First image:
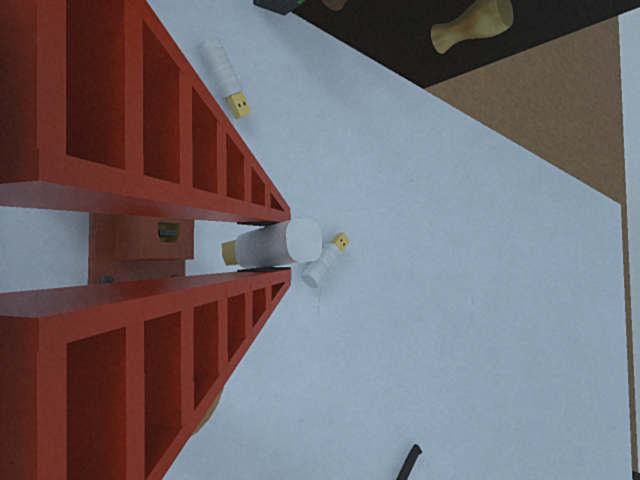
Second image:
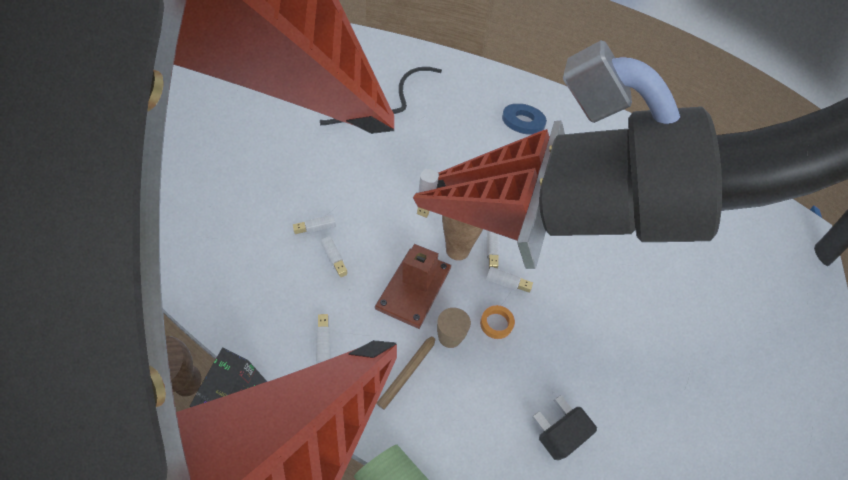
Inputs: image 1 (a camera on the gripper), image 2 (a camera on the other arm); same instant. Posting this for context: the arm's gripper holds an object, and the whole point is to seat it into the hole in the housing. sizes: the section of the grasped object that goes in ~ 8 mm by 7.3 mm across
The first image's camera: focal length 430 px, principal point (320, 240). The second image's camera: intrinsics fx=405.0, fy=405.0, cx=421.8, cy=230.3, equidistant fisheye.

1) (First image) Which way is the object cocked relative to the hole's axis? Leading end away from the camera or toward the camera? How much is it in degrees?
Away, 4°
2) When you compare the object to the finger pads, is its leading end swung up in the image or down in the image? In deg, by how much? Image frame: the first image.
Down, 6°
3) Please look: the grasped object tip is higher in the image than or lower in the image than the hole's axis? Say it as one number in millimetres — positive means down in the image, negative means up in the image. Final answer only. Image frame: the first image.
10.6
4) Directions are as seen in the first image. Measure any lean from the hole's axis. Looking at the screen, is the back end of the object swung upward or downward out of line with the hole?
upward
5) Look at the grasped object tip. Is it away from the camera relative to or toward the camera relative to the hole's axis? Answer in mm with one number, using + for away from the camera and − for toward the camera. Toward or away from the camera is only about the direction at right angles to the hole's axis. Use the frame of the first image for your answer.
3.2
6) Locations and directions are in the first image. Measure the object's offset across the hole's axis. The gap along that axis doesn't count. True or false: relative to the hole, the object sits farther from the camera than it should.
True
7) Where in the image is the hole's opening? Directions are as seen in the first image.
(168, 232)
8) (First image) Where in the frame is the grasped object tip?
(233, 254)
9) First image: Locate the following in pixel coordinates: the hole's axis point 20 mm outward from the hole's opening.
(191, 228)
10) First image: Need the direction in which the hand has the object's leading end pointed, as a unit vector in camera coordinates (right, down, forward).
[-0.61, 0.12, 0.78]
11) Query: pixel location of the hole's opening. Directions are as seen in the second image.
(420, 257)
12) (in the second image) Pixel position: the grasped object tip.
(423, 212)
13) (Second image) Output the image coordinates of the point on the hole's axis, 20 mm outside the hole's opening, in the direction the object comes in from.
(422, 242)
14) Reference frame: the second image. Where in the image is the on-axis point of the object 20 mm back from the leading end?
(426, 195)
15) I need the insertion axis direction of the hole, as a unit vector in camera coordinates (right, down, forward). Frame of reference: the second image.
[-0.05, 0.63, 0.78]
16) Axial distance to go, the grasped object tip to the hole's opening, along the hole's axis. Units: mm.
40.8 mm
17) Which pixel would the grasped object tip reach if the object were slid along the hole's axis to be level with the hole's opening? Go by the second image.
(420, 246)
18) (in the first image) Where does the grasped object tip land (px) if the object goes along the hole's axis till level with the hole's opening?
(179, 258)
